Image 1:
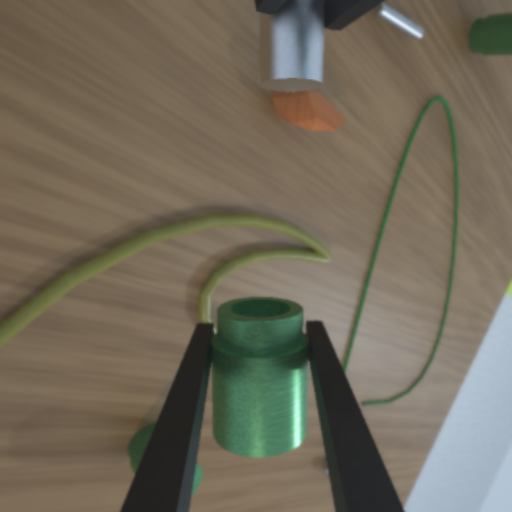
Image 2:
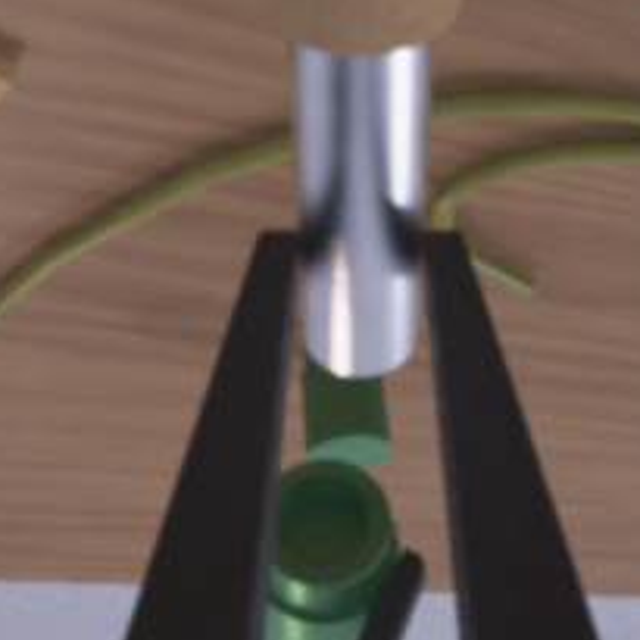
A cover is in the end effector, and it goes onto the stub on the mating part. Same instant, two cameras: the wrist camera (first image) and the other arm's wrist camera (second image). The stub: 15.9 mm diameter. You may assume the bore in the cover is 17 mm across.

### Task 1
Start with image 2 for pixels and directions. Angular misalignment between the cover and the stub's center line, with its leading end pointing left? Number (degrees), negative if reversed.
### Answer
-1.3
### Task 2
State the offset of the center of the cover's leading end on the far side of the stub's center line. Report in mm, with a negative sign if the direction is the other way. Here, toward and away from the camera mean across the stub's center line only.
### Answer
6
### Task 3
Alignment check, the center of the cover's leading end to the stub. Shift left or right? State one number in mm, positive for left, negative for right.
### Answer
-6
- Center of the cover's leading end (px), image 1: (260, 307)
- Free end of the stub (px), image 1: (291, 85)
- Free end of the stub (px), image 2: (360, 327)
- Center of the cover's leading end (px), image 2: (324, 519)
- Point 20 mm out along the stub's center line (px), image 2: (360, 414)
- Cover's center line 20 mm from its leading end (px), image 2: (323, 577)
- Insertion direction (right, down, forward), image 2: [0.01, -0.80, -0.59]
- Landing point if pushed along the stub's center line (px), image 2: (314, 296)
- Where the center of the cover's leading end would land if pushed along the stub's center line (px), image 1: (257, 86)
